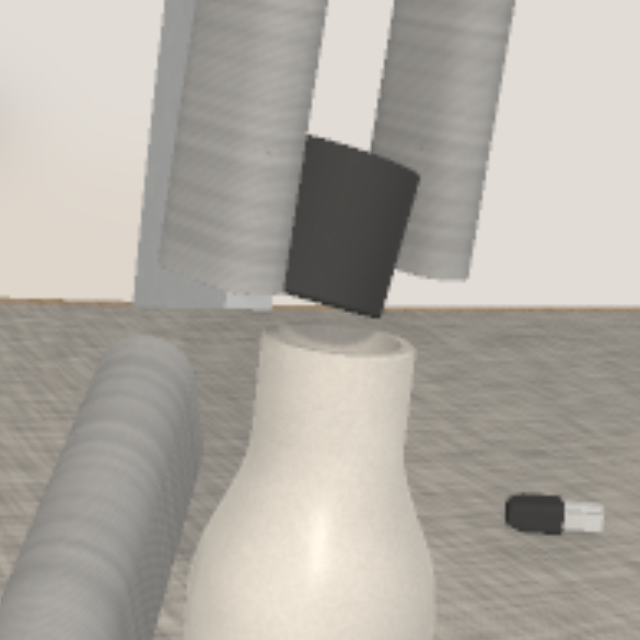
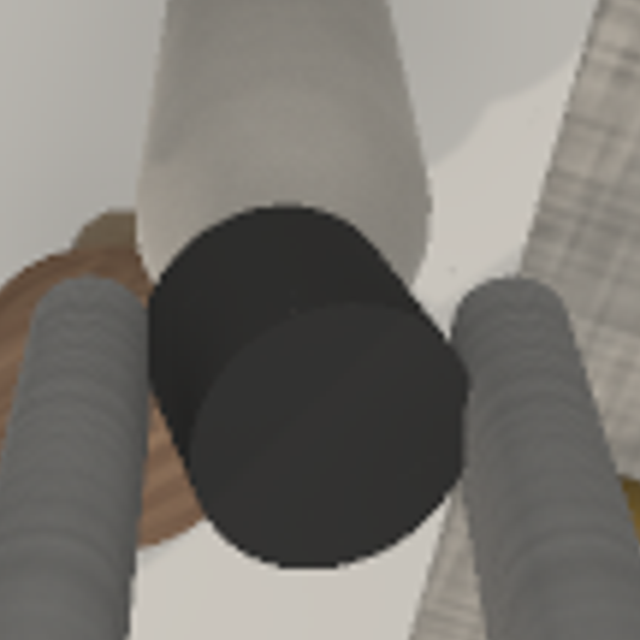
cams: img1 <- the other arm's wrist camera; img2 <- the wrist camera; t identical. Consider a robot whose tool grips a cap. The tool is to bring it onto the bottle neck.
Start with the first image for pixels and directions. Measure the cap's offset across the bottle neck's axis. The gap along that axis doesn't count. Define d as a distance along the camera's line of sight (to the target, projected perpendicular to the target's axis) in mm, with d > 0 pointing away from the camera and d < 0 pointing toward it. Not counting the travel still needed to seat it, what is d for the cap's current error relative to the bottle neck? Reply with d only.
4.6

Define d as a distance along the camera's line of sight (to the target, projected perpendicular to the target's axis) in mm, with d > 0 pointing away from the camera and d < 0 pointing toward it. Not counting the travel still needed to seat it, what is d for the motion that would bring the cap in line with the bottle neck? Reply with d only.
-4.6

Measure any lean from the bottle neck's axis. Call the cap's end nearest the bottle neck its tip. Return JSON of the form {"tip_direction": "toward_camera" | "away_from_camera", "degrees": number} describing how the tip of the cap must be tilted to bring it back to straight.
{"tip_direction": "away_from_camera", "degrees": 12}

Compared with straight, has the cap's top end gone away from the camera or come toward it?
Away

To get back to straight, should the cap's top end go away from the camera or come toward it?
Toward

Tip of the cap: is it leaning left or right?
Left.

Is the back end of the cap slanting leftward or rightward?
It slants rightward.

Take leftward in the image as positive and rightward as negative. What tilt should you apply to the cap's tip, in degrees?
-10°

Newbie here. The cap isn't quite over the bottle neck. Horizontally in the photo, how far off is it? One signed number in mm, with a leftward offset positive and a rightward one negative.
+8.1 mm

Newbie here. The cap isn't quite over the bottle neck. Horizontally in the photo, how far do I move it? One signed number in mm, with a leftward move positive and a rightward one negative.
-8.1 mm

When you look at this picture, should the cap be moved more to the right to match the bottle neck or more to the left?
right
